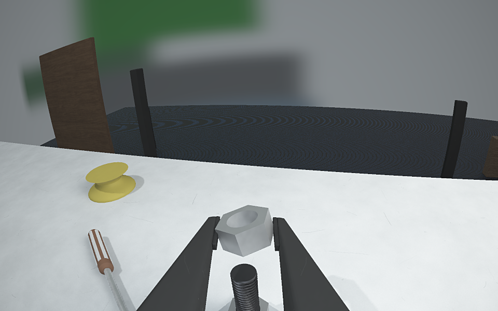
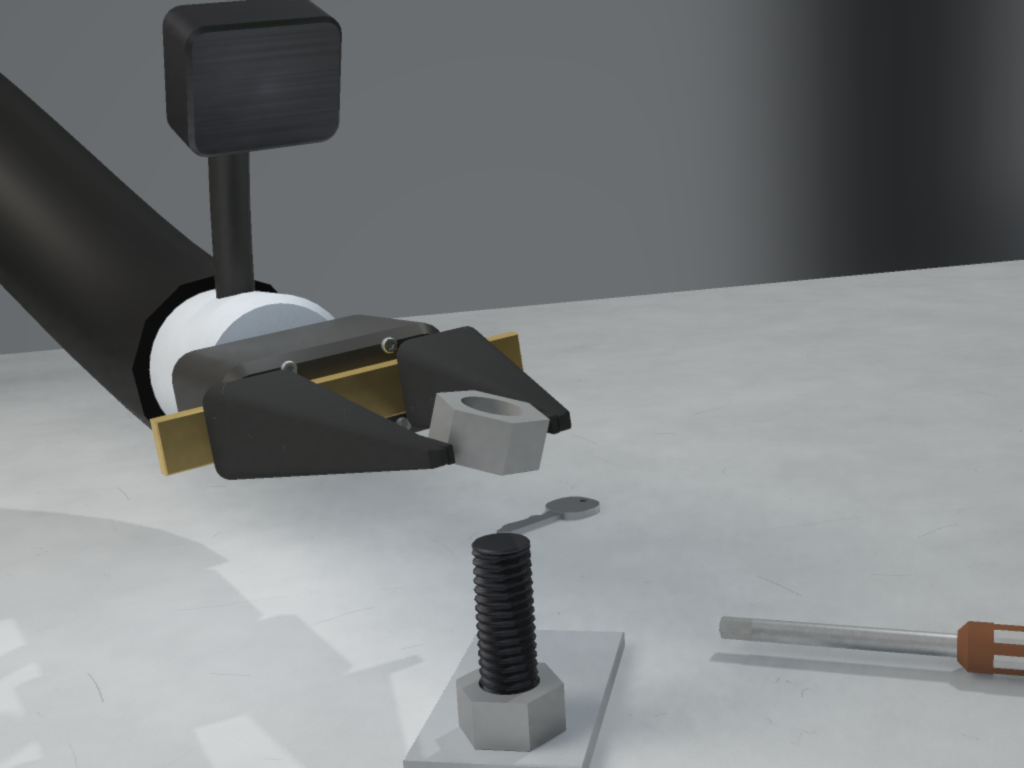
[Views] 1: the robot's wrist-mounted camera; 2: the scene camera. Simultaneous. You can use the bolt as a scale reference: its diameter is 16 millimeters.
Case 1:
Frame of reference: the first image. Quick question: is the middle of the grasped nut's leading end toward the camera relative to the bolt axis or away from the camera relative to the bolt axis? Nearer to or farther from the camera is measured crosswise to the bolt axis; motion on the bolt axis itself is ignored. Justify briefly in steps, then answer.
The first image: lower end at (249, 240), bolt at (243, 272)
The second image: lower end at (482, 457), bolt at (500, 541)
Let g be the gap along the axis, d the offset away from the first image's camera, and s the offset to the right in the first image
s ≈ 4.9 mm
In the first image it looks 16.9 mm out along the axis: 0.67 g + 0.75 d - 0.02 s = 16.9
In the second image it looks 21.6 mm out along the axis: 0.95 g - 0.26 d - 0.18 s = 21.6
Solving: g = 24.0 mm, d = 1.2 mm
Answer: away
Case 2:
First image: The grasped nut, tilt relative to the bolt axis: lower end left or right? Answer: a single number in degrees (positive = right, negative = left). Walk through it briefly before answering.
Lower end at (249, 240)
10 mm back along its center line: (244, 224)
If it were straight, that would be at (248, 225)
The difference has a component of 3.9 px left
At about 1.96 px/mm, that's 3.9 / 1.96 = 2.0 mm
Its tail end leans asin(2.0 / 10) = 12° that way, so its lower end points right
Answer: 12
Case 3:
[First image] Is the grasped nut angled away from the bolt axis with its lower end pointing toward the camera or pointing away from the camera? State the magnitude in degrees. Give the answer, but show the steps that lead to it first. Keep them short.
Lower end at (249, 240)
10 mm back along its center line: (244, 224)
If it were straight, that would be at (248, 225)
The difference has a component of 1.9 px away from the camera
At about 1.2 px/mm, that's 1.9 / 1.2 = 1.6 mm
Its tail end leans asin(1.6 / 10) = 9° that way, so its lower end points toward the camera
Answer: toward, 9 degrees
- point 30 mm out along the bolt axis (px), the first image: (239, 234)
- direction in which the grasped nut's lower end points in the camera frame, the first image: [0.27, 0.93, 0.24]
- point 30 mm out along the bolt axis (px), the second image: (493, 430)
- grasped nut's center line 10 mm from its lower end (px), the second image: (490, 419)
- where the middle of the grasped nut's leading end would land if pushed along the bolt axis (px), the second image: (488, 547)
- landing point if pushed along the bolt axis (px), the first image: (251, 269)
